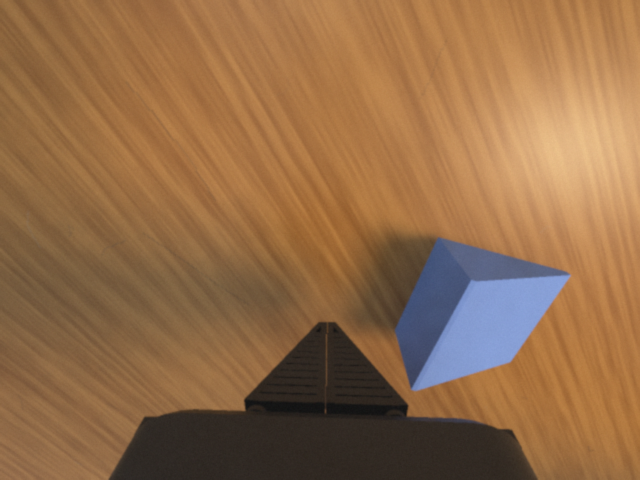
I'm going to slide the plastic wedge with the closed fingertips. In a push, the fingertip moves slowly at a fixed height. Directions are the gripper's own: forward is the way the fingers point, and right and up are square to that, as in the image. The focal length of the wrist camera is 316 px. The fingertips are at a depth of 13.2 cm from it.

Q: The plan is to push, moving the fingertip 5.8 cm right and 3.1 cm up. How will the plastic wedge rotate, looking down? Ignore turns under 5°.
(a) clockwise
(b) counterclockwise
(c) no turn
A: a

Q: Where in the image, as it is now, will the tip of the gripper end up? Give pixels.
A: [485, 272]

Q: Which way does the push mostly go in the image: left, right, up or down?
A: right

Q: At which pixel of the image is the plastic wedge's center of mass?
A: [469, 314]

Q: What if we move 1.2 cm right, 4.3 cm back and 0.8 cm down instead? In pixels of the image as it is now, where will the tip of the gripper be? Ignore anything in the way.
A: [364, 453]

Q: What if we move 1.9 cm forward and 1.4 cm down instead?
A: [327, 330]

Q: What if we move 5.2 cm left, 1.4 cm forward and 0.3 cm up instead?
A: [213, 305]

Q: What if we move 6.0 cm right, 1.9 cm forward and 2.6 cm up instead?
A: [468, 259]
